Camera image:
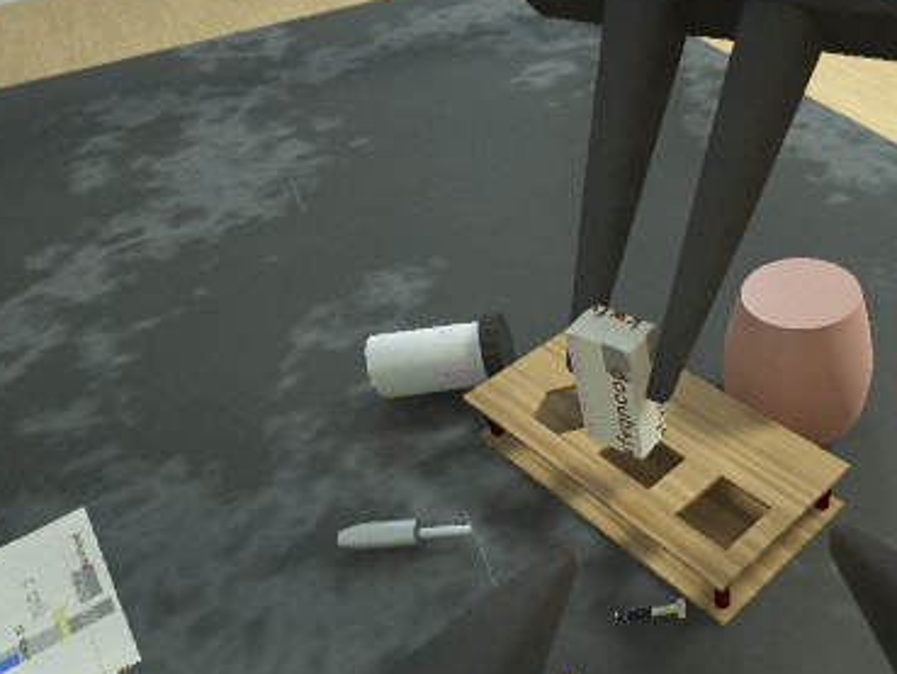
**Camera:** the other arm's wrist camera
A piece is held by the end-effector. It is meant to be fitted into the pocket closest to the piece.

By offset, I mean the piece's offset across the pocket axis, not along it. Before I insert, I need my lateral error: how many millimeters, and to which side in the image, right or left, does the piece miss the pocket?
3.3 mm, left
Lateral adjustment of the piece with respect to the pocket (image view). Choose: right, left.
Right
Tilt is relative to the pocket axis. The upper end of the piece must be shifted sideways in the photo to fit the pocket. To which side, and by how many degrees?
Left, 2°
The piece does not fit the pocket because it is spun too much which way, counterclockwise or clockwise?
counterclockwise
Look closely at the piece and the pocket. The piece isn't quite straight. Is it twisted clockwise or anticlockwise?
anticlockwise
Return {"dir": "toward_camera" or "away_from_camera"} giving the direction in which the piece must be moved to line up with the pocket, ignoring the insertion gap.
{"dir": "away_from_camera"}
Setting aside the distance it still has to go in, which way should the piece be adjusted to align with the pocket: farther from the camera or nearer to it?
Farther
